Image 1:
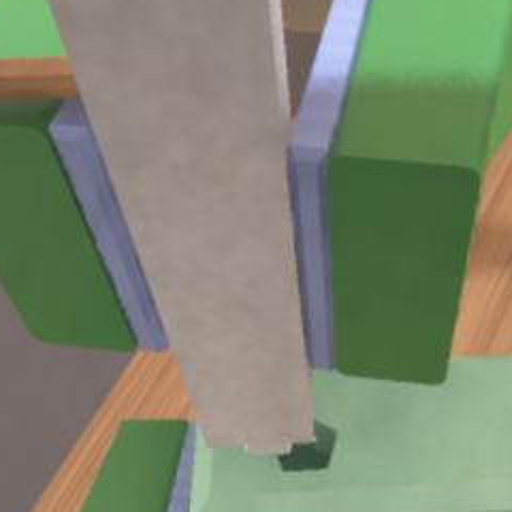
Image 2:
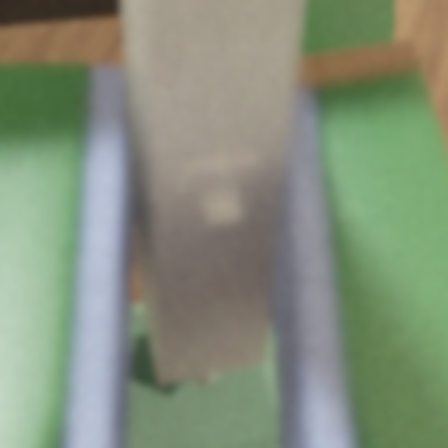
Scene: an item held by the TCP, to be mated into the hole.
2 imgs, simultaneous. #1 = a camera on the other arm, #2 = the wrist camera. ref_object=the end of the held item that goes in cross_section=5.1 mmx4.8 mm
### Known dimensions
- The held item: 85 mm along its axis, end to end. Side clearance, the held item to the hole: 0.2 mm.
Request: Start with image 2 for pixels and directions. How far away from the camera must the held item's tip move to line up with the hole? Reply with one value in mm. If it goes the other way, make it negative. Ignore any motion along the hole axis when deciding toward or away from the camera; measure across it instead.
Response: +0.2
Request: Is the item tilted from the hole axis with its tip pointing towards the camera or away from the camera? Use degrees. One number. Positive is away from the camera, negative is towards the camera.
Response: 0
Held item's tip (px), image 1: x=269, y=431
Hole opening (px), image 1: x=304, y=444
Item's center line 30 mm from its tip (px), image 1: x=199, y=86
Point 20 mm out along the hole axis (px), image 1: x=282, y=269
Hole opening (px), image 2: x=162, y=359
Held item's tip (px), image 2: x=199, y=354
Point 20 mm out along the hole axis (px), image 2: x=157, y=208
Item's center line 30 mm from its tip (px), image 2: x=204, y=96
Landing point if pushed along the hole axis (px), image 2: x=199, y=361
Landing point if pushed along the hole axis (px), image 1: x=270, y=438
